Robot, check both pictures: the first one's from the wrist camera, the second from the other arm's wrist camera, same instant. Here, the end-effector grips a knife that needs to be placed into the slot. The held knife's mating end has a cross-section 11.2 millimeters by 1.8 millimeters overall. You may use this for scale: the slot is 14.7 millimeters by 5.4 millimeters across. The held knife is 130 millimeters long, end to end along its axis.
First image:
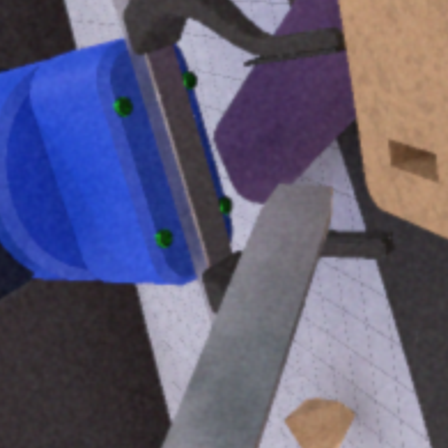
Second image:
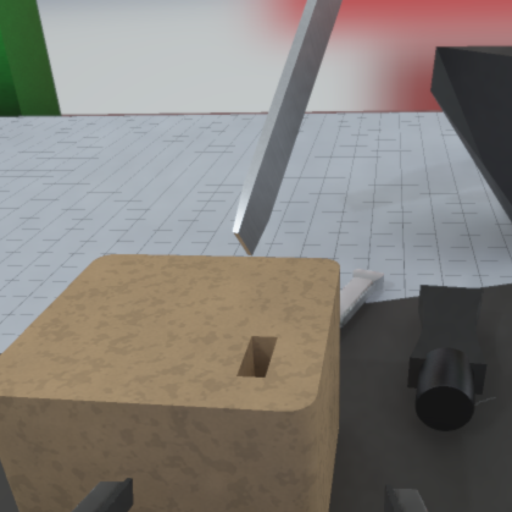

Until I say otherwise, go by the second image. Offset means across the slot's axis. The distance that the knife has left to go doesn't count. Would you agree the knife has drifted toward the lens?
No
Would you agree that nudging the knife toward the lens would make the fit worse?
No
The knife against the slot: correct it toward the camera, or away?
toward the camera
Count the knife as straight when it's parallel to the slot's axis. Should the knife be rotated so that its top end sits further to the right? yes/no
no
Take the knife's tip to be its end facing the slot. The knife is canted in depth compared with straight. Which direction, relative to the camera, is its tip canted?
Toward the camera
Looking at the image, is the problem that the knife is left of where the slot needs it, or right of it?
It's left of it.
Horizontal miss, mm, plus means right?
-1.2 mm
